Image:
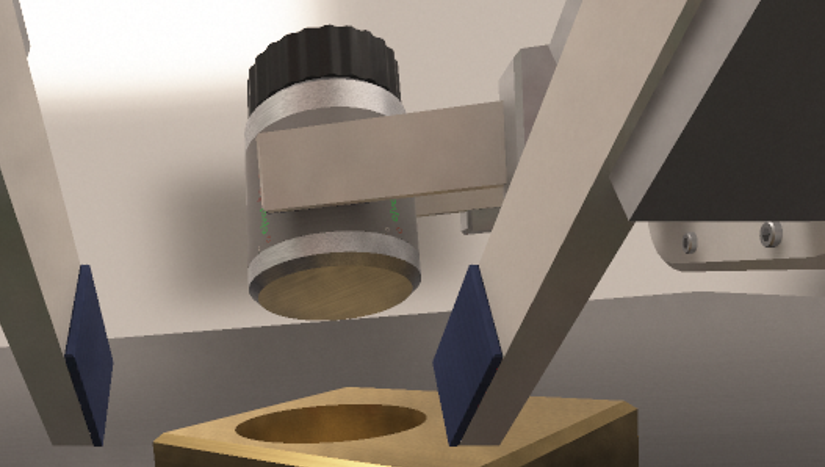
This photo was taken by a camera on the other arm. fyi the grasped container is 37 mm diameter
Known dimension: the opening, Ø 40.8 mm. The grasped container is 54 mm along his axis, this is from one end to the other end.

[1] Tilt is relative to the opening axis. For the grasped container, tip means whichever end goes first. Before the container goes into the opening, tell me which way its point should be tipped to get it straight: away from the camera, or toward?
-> Away
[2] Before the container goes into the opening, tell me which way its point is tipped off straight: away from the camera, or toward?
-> Toward
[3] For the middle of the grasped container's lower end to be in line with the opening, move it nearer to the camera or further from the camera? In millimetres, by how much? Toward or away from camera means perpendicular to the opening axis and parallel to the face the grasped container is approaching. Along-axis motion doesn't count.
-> 4.7 mm nearer
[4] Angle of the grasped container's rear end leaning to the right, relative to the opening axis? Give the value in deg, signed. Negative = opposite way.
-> 1.1
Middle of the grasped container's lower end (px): (334, 296)
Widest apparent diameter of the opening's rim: 192 px
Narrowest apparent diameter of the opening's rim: 37 px
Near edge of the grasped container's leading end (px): (333, 266)
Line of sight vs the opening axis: 78.9 degrees
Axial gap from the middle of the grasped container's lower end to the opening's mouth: 26.5 mm
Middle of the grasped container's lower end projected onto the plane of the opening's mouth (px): (343, 416)
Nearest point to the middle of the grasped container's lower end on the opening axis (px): (319, 297)
